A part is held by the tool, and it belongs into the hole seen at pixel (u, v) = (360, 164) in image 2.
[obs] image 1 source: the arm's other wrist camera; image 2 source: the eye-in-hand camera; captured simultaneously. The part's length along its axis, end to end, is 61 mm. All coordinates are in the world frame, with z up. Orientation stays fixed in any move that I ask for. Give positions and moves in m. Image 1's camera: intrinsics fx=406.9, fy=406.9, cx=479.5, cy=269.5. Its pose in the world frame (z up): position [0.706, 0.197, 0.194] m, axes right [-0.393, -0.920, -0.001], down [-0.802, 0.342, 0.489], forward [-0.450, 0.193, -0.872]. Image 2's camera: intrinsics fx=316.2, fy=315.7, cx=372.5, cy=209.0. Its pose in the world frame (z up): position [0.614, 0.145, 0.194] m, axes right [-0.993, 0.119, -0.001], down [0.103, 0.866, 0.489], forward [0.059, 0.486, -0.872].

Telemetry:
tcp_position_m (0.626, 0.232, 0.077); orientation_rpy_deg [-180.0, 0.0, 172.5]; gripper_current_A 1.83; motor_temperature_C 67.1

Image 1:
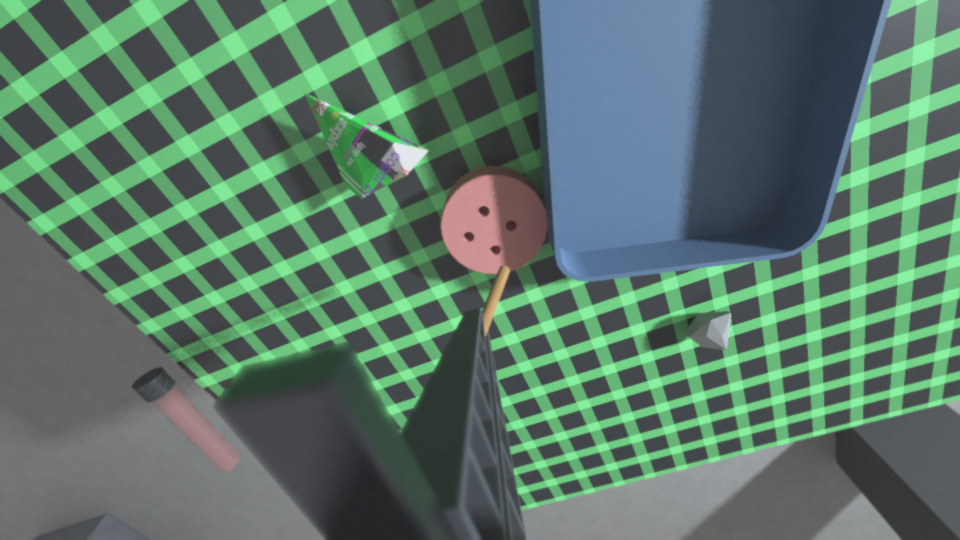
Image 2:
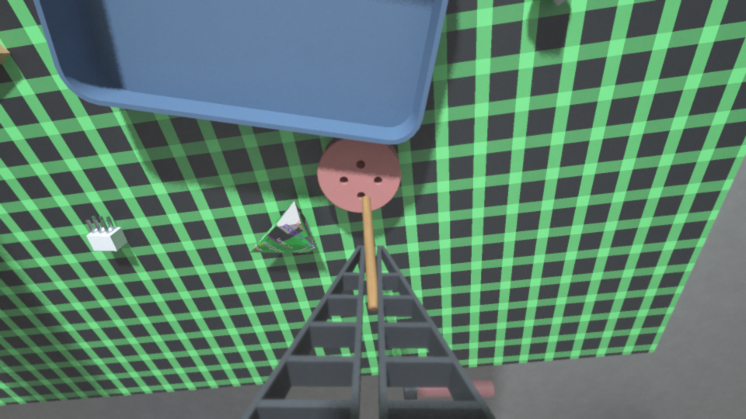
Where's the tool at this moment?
(0.626, 0.232, 0.077)

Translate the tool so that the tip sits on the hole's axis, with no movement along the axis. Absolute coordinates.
(0.629, 0.226, 0.077)
